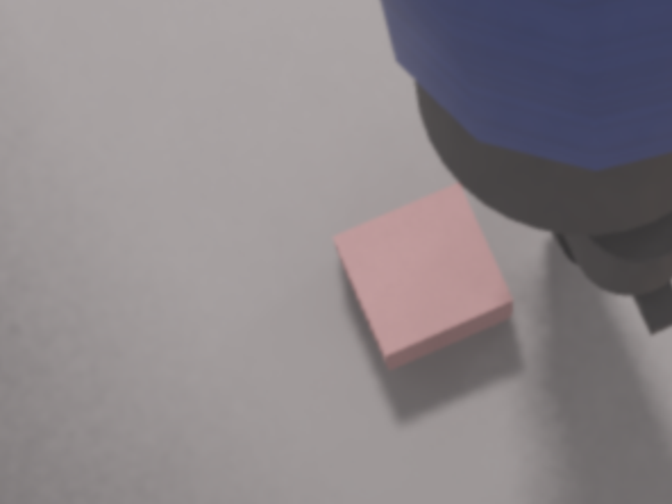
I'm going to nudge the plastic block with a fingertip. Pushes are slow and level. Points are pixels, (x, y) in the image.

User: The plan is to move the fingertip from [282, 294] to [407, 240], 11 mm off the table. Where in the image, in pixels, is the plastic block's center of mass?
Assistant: [423, 277]

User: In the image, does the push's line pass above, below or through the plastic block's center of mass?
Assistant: Above it

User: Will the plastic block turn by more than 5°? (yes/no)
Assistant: yes
